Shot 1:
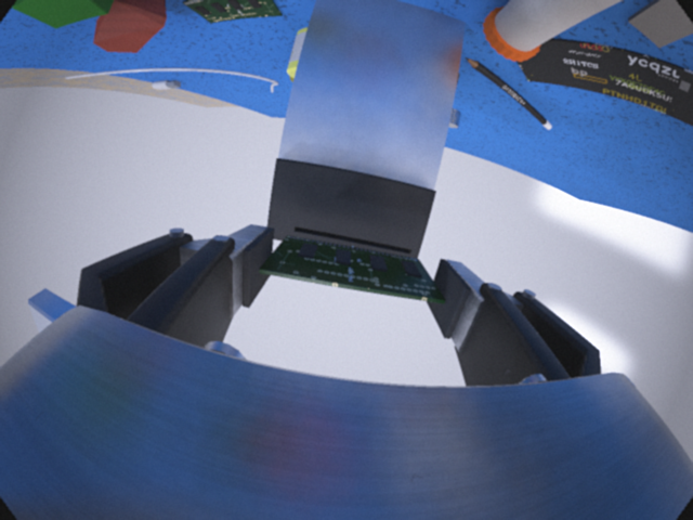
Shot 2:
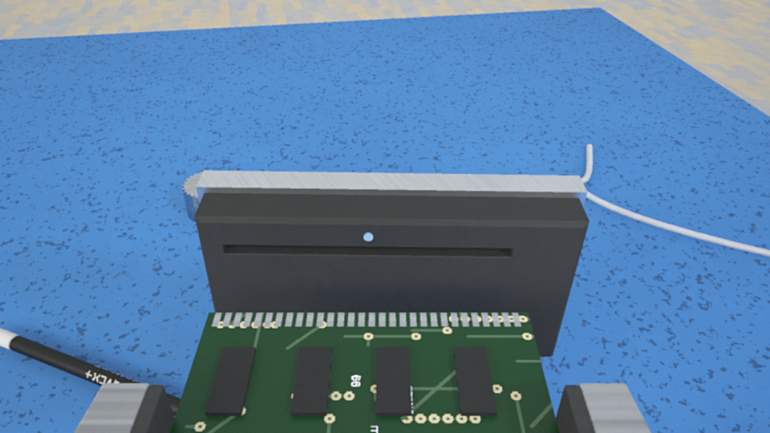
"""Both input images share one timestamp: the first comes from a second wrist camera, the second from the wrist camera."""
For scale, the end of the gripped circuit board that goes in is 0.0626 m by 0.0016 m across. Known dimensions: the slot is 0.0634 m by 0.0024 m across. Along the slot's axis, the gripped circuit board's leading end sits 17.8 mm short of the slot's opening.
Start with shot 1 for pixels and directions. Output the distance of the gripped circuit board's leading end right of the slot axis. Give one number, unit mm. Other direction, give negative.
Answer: -0.1

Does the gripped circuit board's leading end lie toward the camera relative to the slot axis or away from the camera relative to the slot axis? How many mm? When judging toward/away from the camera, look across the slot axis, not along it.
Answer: toward, 1.3 mm

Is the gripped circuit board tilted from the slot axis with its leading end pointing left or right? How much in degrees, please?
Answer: 0°

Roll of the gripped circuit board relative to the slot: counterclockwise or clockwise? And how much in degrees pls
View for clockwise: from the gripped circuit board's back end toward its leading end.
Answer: counterclockwise, 1°

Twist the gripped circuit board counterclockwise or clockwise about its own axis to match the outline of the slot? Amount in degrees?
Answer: clockwise, 1°
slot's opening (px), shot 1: x=353, y=240
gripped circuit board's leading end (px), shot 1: x=353, y=248
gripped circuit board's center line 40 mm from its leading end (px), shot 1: x=355, y=288
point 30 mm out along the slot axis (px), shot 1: x=354, y=260
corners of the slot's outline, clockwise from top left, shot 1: x=295, y=226, x=411, y=249, x=409, y=253, x=294, y=231
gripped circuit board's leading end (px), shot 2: x=368, y=314
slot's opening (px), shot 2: x=368, y=251
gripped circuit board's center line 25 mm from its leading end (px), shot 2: x=365, y=424
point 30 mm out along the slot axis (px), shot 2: x=364, y=358
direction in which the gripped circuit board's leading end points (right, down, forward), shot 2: [0.00, -0.60, 0.80]
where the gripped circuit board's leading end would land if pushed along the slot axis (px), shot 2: x=370, y=255
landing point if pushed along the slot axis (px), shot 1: x=353, y=237

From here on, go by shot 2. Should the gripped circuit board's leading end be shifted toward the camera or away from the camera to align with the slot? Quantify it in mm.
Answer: toward, 1.2 mm

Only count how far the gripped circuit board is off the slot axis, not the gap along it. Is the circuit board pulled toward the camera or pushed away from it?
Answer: pushed
